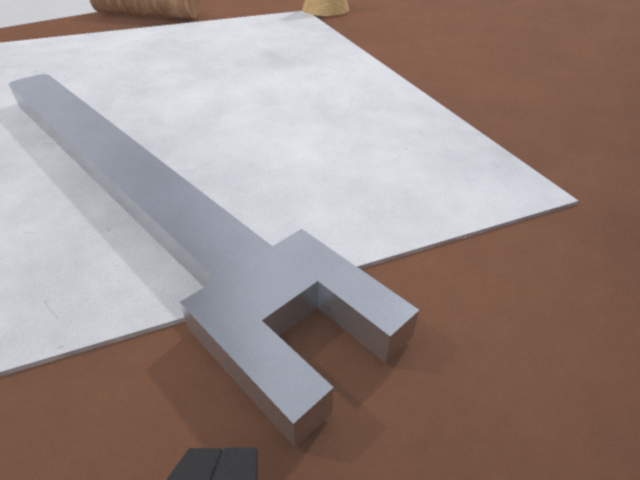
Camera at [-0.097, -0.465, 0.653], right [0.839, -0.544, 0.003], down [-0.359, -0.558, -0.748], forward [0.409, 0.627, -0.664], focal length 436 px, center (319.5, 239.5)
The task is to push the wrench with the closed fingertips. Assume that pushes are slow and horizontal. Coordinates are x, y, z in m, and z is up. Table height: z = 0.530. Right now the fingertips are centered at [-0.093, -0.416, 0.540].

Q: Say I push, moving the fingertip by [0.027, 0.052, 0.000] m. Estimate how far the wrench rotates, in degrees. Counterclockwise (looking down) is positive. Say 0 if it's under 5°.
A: 8
